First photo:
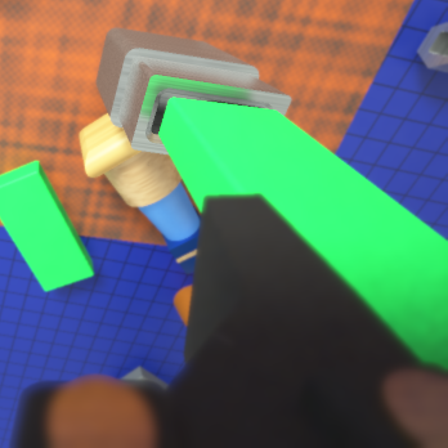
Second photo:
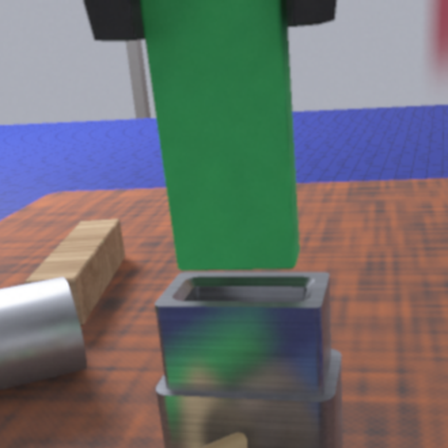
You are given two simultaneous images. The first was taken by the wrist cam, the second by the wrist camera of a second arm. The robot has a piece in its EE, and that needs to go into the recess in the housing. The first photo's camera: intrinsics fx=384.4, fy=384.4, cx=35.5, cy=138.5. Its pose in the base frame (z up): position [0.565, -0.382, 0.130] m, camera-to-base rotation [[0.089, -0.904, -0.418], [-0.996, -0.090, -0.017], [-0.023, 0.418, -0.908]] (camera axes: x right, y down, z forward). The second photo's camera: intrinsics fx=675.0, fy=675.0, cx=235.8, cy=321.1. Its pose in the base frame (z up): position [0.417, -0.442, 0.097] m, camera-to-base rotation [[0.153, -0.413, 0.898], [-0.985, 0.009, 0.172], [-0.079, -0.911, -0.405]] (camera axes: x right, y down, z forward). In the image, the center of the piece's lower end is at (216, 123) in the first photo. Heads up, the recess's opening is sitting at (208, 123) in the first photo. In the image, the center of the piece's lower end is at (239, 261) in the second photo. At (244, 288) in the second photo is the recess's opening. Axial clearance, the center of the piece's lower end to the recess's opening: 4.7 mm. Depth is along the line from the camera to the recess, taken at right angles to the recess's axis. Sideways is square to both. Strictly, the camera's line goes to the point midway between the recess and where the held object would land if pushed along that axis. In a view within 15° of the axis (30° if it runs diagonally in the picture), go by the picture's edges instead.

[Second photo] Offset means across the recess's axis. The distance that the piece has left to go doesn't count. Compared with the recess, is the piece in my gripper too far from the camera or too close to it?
It's too far from the camera.
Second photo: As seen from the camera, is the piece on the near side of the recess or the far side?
far
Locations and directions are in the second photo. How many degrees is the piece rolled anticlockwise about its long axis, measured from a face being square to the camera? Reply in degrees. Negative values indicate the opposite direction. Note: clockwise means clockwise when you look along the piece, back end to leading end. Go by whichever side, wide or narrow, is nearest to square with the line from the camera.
-12.2
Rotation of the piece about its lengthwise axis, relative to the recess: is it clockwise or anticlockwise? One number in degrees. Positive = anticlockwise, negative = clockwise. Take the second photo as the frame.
1.7
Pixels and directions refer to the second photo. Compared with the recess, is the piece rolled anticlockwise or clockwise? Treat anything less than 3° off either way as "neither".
neither
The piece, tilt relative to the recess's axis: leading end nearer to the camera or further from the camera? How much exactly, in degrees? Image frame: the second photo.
2.9° further
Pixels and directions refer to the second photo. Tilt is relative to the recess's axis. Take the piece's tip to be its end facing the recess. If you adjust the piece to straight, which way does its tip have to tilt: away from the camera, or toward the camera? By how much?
Toward the camera, 2.9 degrees
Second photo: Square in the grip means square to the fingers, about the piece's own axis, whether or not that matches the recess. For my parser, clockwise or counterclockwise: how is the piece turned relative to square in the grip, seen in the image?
clockwise
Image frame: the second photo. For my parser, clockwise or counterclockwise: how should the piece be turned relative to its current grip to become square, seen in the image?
counterclockwise
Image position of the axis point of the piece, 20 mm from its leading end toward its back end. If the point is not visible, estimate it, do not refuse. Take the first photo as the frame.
(263, 176)
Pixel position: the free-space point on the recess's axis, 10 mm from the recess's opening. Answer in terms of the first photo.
(228, 143)
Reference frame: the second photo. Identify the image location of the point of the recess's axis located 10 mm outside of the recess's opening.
(240, 238)
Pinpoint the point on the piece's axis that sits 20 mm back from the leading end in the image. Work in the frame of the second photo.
(229, 157)
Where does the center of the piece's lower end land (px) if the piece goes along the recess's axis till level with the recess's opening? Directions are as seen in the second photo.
(241, 284)
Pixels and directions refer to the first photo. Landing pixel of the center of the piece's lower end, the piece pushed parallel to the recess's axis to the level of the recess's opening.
(207, 114)
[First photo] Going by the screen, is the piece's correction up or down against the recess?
The correction is down on the screen.
